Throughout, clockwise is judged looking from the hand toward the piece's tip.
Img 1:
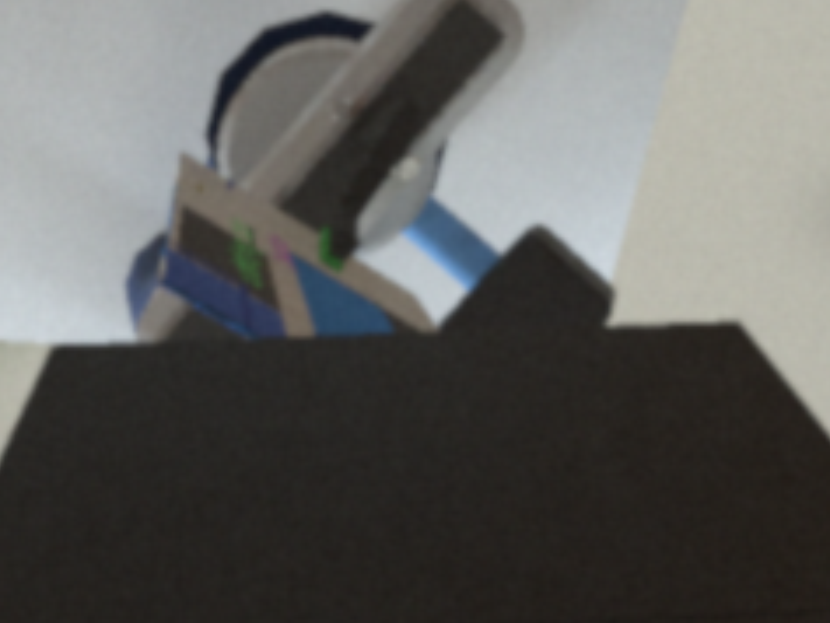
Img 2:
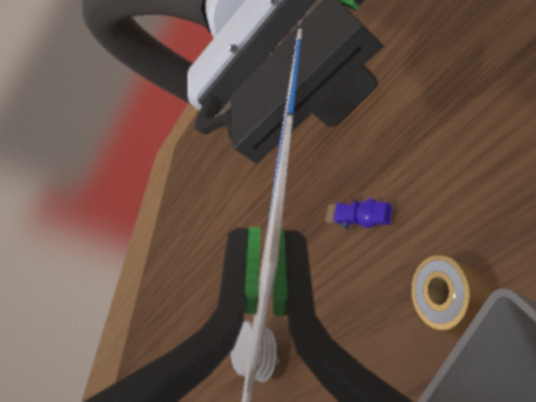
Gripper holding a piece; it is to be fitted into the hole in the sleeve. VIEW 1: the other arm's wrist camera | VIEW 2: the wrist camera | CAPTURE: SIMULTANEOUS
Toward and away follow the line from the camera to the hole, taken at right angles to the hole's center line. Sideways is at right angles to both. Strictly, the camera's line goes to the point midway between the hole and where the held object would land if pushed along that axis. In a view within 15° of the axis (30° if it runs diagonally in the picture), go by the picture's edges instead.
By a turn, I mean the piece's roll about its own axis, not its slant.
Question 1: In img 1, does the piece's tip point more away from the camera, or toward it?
Toward
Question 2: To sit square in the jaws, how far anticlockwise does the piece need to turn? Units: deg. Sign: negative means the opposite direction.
6
